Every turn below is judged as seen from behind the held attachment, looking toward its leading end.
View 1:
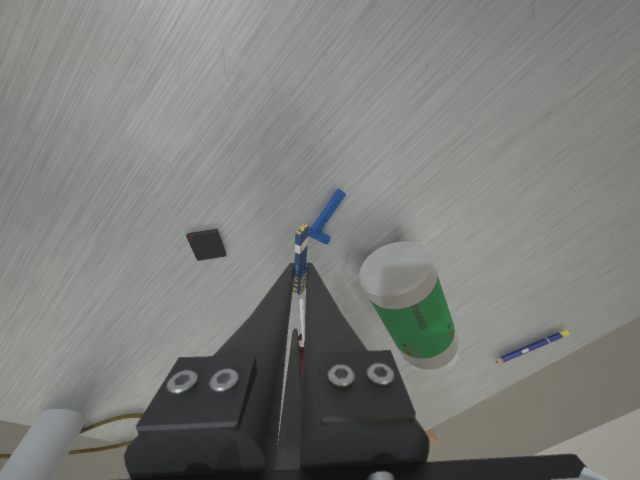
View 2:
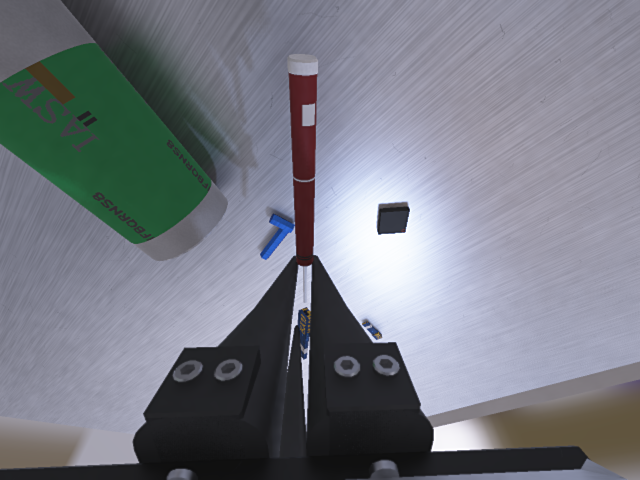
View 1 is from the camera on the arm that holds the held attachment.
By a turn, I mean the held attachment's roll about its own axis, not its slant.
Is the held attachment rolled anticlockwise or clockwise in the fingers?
clockwise
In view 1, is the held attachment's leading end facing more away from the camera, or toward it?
away
